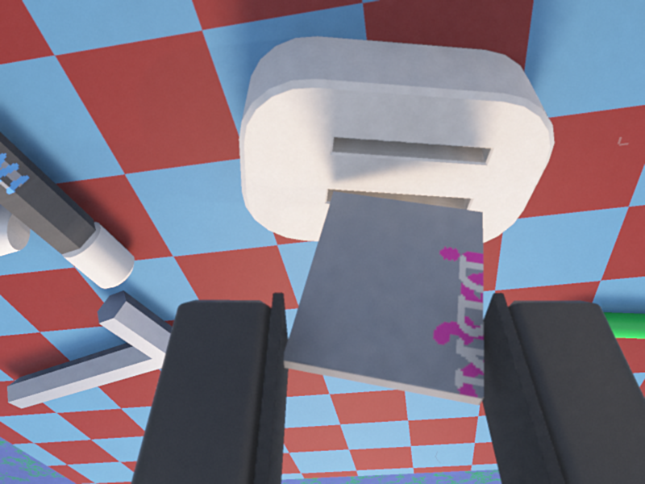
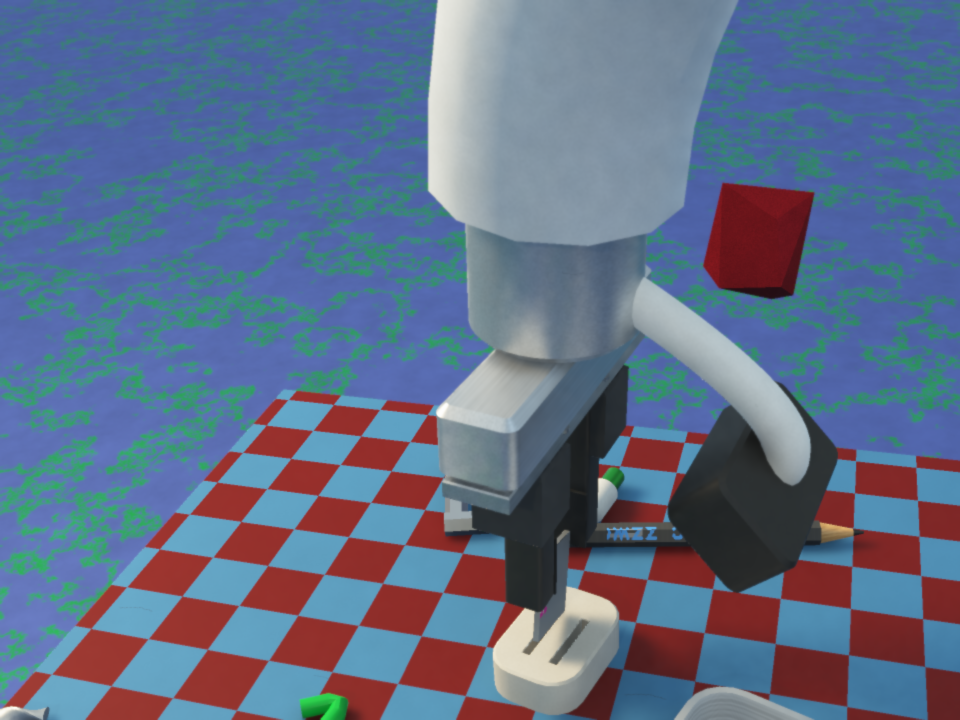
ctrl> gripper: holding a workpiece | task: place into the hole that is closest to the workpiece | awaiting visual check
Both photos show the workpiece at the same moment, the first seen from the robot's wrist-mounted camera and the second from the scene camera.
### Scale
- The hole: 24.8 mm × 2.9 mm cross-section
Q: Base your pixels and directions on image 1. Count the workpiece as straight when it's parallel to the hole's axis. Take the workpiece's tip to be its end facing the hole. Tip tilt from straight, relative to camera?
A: 3° away from the camera.
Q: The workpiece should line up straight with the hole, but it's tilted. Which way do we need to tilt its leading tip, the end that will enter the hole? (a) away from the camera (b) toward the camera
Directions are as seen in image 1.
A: b
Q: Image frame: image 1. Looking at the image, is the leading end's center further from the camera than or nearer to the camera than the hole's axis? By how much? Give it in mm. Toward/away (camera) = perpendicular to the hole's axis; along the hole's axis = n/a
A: 2.6 mm nearer
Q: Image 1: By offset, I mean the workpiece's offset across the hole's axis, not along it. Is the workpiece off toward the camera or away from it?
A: toward
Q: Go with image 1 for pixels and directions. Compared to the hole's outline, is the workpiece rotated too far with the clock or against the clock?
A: against
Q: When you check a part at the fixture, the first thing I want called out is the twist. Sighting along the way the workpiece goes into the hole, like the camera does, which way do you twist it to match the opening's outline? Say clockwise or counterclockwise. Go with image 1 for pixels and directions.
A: clockwise
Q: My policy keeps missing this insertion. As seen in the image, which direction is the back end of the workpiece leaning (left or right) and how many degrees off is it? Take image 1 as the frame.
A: Left, 11 degrees
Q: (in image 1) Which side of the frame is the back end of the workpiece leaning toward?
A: Left
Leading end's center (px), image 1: [405, 205]
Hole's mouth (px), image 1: [398, 201]
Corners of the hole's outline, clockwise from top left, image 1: [327, 190], [471, 199], [466, 211], [326, 202]
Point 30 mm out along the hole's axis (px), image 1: [420, 355]
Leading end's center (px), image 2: [549, 625]
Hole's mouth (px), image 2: [542, 631]
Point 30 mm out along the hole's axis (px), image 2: [539, 564]
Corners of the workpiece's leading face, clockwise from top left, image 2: [559, 609], [565, 611], [538, 642], [532, 641]
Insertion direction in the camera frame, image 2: [0.06, 0.88, 0.47]
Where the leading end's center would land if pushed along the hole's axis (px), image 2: [549, 634]
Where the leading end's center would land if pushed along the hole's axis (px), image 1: [403, 188]
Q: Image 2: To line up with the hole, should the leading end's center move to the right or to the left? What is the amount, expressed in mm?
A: 2.3 mm left
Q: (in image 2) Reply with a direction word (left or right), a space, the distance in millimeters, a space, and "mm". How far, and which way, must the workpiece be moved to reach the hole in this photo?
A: left 2.3 mm
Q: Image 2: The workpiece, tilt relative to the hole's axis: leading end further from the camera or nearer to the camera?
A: Nearer
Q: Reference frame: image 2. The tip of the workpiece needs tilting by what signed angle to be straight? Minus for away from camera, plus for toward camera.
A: -10°
